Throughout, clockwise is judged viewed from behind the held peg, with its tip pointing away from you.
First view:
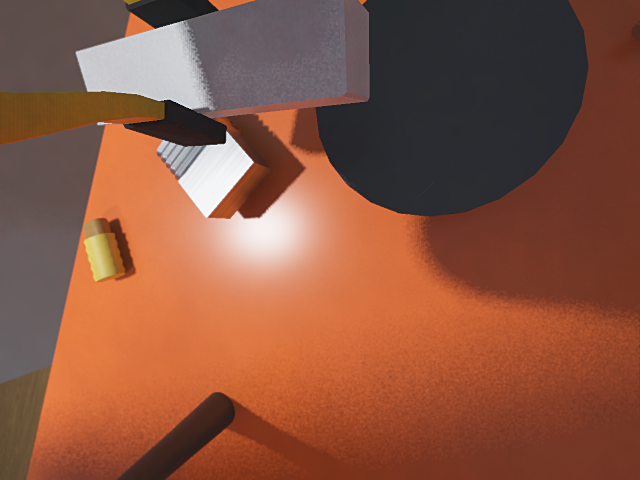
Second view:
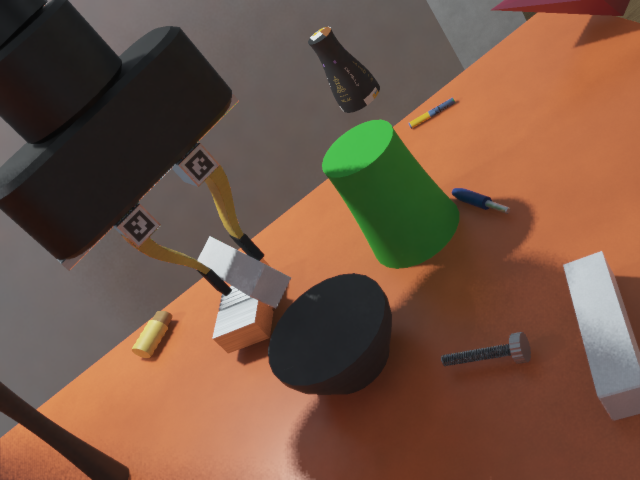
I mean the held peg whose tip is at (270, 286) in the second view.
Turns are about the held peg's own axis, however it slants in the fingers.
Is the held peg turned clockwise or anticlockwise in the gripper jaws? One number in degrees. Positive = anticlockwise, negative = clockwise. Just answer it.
-18
